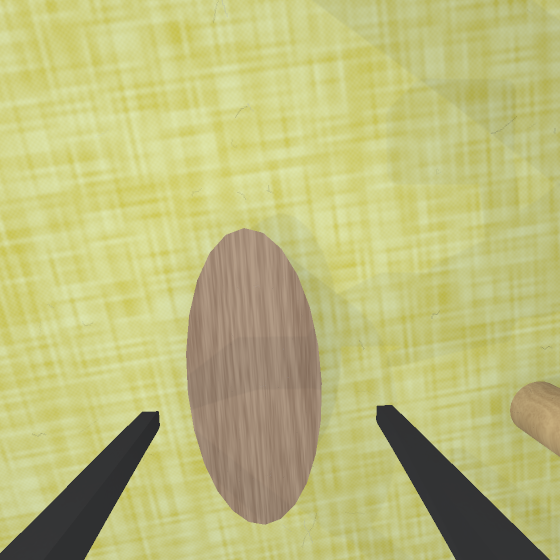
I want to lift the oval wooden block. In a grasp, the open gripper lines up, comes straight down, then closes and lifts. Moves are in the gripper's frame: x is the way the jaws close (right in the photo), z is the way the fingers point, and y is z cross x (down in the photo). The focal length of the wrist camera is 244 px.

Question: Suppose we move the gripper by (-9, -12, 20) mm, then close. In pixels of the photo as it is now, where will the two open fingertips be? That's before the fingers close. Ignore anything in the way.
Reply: (158, 374) and (347, 370)

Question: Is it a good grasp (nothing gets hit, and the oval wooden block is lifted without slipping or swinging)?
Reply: Yes

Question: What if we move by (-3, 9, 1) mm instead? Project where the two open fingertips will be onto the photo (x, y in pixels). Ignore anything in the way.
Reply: (155, 435) and (369, 429)
